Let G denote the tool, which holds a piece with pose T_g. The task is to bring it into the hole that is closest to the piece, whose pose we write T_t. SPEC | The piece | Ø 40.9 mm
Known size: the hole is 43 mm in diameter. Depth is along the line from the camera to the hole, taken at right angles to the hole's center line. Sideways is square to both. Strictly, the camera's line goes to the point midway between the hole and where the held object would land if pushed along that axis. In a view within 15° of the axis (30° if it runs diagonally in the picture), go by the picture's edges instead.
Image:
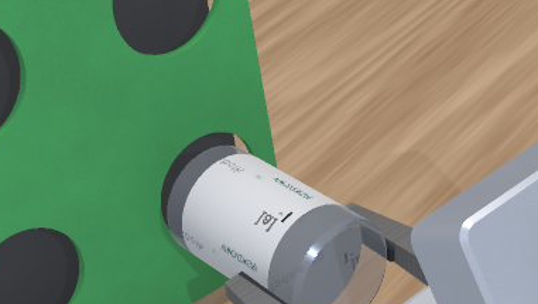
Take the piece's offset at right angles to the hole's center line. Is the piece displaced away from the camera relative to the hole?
No

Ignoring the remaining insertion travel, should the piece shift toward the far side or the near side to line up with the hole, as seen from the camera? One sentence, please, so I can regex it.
It should shift toward the far side.

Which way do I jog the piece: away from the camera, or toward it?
away
